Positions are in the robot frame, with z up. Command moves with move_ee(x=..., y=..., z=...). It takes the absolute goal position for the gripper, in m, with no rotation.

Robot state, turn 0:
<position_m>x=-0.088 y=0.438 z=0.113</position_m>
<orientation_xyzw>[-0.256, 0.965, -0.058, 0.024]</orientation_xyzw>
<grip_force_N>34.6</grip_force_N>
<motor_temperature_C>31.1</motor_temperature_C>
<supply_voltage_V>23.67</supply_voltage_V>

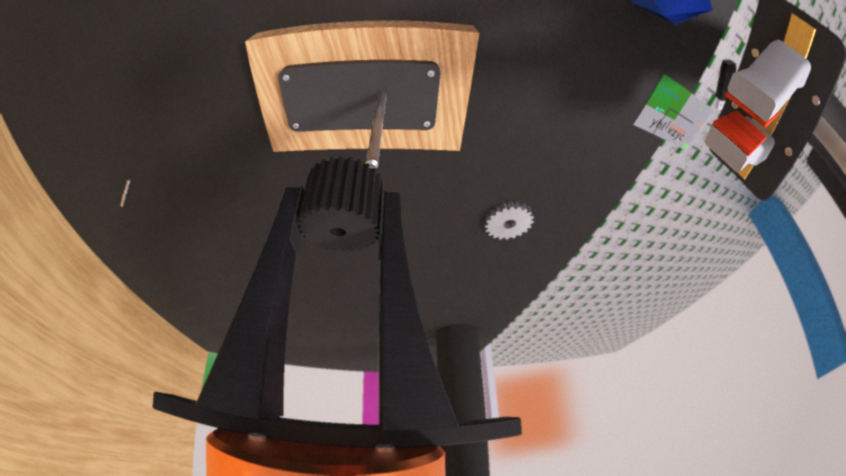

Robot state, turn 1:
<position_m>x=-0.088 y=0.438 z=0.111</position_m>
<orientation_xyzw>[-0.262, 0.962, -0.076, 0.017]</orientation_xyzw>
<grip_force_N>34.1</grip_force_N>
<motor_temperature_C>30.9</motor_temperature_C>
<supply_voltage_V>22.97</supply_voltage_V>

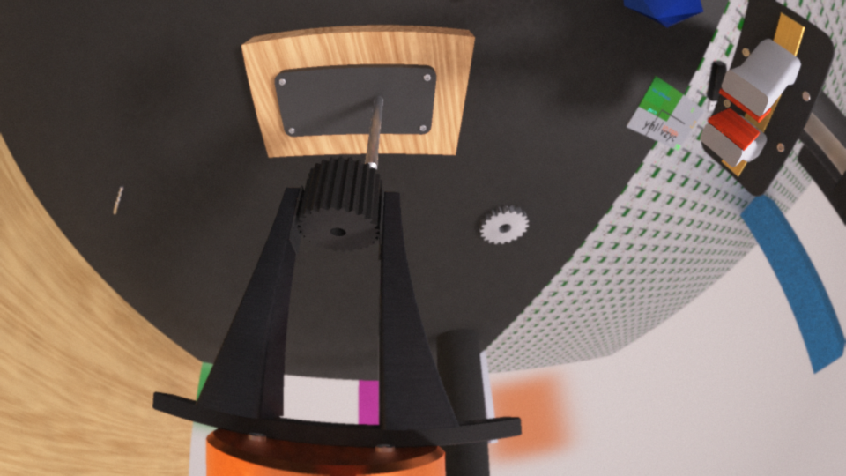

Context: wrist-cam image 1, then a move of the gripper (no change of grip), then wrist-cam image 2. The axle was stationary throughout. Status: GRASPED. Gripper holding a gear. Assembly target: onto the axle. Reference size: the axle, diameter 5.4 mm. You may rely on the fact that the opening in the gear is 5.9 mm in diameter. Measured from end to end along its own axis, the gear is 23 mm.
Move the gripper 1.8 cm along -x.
move_ee(x=-0.106, y=0.438, z=0.111)
